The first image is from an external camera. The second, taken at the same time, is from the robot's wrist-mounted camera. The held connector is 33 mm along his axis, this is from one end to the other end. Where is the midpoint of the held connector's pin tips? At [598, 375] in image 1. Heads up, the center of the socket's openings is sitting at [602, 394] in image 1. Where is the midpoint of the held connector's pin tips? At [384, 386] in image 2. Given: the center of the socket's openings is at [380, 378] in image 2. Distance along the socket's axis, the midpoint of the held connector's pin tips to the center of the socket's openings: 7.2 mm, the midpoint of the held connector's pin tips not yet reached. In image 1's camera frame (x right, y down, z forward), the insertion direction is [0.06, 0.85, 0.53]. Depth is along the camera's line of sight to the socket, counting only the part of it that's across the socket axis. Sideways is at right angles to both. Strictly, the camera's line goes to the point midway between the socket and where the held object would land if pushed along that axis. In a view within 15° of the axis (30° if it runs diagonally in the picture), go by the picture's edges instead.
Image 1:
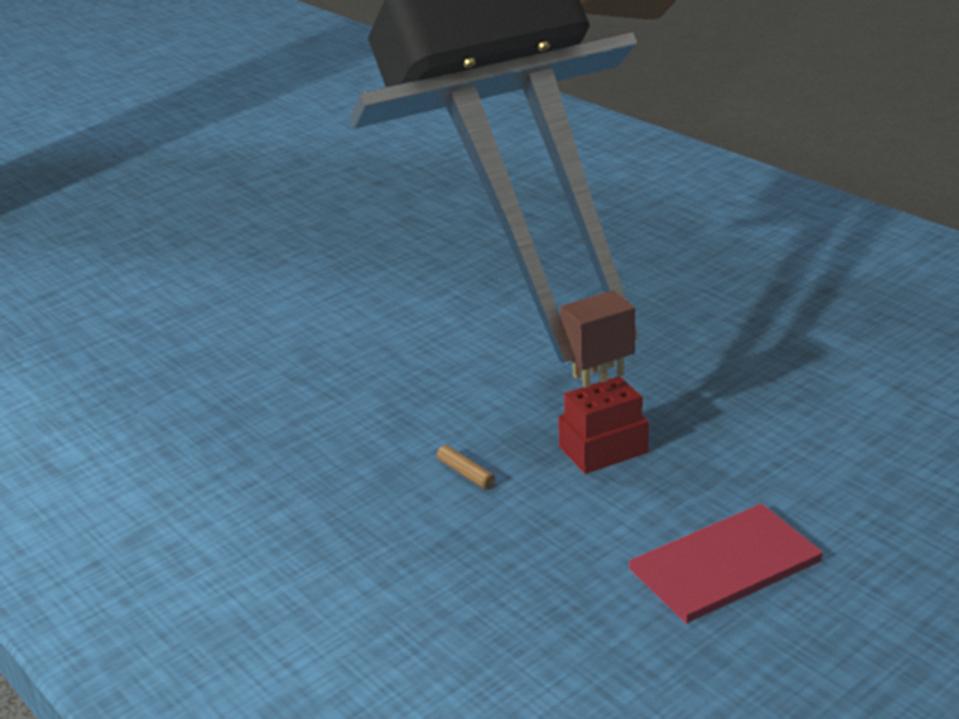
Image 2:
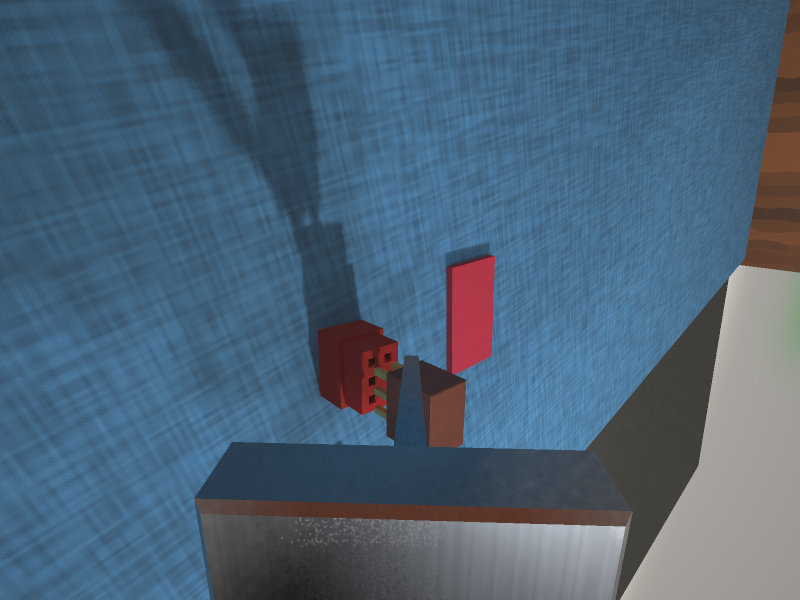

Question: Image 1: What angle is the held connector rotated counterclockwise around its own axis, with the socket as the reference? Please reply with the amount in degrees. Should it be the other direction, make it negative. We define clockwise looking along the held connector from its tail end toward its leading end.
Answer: +1
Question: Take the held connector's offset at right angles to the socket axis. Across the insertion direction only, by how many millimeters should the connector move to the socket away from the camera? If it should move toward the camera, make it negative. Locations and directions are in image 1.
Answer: -3 mm
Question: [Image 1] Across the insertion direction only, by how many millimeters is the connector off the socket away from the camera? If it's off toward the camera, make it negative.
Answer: +3 mm
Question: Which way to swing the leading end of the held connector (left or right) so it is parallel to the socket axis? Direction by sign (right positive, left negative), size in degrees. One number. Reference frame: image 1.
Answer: 0
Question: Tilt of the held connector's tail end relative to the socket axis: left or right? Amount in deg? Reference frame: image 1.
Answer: 0°
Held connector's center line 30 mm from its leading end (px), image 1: [597, 312]
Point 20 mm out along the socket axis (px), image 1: [602, 353]
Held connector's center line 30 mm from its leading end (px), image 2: [441, 418]
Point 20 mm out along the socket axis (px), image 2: [414, 396]
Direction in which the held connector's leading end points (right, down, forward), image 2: [-0.66, -0.22, 0.72]
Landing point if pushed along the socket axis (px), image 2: [373, 380]
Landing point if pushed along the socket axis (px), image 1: [598, 390]
